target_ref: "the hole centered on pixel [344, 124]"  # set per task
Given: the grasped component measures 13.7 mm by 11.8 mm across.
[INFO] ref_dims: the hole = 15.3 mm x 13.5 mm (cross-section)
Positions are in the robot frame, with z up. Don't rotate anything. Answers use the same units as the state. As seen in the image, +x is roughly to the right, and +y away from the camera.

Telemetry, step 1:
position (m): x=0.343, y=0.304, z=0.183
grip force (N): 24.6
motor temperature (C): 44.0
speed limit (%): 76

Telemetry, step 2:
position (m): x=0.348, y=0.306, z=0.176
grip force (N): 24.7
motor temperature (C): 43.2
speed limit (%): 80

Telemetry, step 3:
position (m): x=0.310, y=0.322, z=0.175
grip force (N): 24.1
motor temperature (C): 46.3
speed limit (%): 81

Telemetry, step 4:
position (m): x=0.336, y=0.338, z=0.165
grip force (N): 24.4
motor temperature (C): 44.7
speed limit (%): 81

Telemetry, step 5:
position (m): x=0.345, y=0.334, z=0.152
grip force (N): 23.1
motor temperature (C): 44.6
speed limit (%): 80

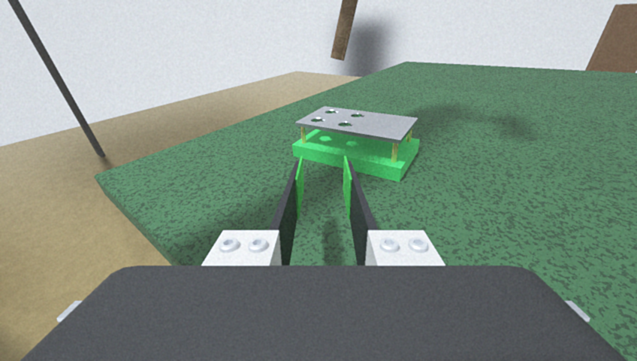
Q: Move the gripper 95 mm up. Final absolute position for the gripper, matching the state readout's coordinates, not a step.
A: x=0.345, y=0.334, z=0.247

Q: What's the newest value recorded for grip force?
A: 23.1 N
